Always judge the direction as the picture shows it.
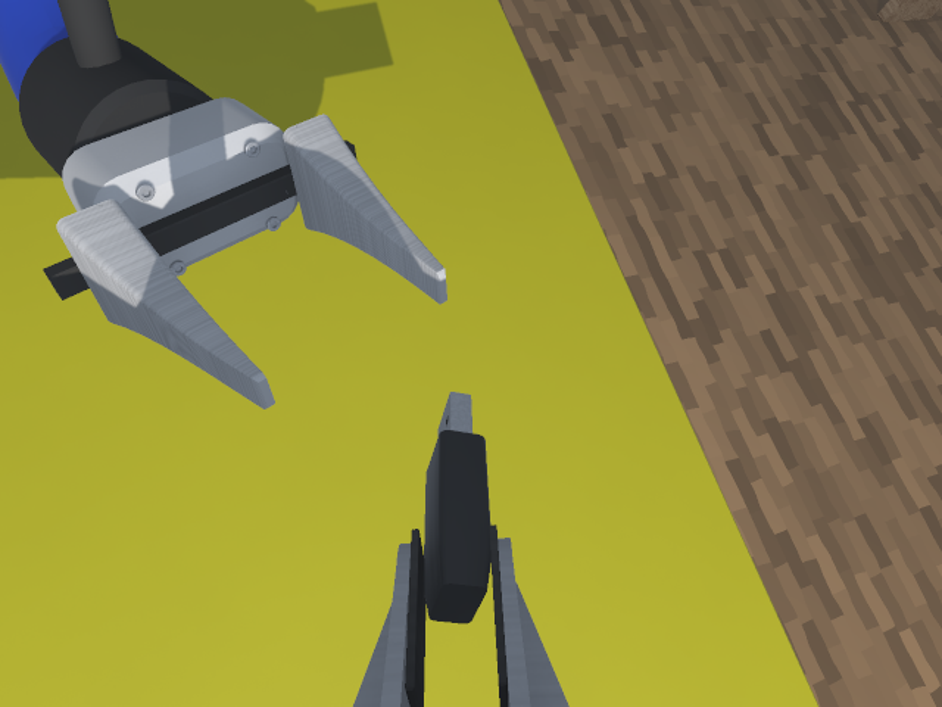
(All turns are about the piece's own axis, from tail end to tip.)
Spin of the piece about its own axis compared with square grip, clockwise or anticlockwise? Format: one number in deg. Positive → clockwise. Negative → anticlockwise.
+18

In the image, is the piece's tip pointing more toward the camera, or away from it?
away
